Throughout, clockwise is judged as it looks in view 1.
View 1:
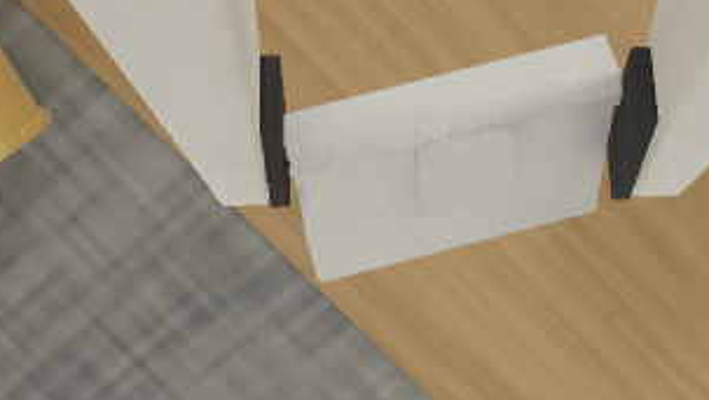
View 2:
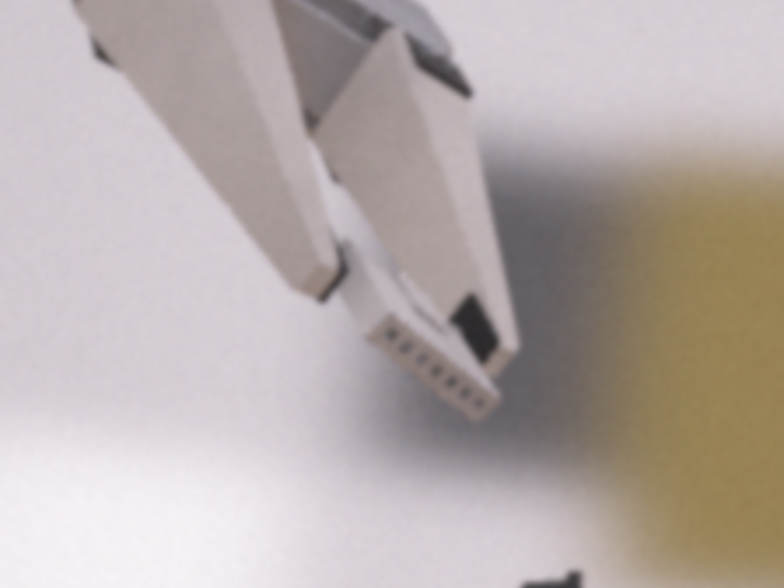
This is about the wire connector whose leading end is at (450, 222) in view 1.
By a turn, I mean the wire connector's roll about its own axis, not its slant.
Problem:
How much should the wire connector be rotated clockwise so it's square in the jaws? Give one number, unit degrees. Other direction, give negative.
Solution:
13.7
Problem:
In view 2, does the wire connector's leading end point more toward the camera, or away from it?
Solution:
Toward
